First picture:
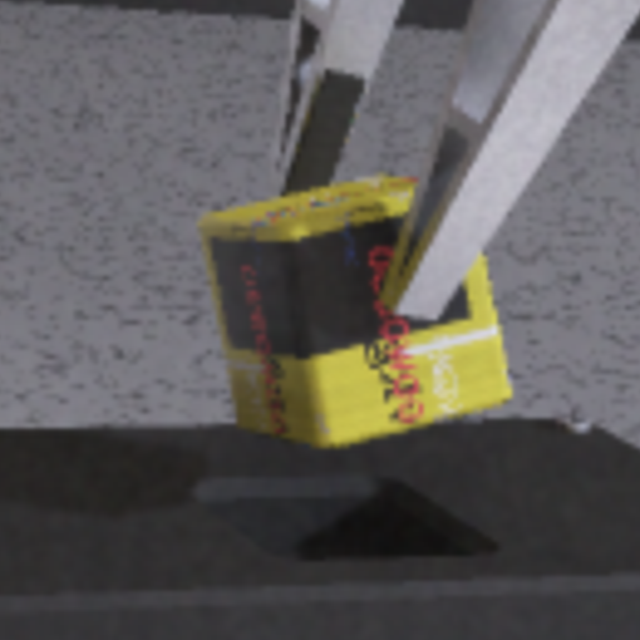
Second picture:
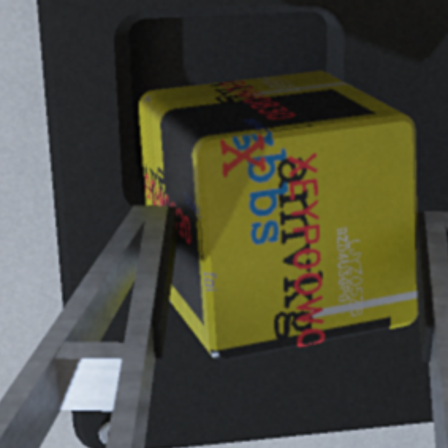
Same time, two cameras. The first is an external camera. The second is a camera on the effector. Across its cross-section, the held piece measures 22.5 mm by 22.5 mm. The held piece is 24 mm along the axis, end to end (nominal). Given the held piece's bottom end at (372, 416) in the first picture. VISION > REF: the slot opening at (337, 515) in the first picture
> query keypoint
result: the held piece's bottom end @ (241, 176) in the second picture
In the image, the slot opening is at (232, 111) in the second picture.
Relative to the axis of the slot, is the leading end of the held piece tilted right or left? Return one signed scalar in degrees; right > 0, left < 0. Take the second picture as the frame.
-14

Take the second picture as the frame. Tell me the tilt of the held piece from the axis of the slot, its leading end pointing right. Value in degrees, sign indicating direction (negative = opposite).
-14

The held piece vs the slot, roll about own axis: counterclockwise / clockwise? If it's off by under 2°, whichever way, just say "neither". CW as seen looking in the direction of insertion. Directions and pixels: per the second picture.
neither

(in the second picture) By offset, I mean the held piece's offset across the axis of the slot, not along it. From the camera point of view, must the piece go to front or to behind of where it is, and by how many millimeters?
To front, 3 mm

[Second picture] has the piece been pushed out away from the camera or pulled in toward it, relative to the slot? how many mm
pushed out away from the camera, 3 mm

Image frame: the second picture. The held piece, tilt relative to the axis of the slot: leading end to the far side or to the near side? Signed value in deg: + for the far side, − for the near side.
+10

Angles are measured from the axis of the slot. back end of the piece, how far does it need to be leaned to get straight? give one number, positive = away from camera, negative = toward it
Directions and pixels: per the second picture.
+10°

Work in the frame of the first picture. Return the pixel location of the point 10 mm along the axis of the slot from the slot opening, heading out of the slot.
(347, 426)

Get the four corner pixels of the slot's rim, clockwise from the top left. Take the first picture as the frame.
(194, 484), (384, 479), (489, 548), (286, 555)

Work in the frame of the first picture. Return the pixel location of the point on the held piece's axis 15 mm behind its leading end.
(345, 279)

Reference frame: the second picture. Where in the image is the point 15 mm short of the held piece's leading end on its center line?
(285, 213)

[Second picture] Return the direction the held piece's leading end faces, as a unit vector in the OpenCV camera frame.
[-0.40, -0.24, 0.88]

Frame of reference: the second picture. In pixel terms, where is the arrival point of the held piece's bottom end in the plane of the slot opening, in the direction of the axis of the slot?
(231, 131)

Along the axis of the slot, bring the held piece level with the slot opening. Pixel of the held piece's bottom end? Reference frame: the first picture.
(361, 515)
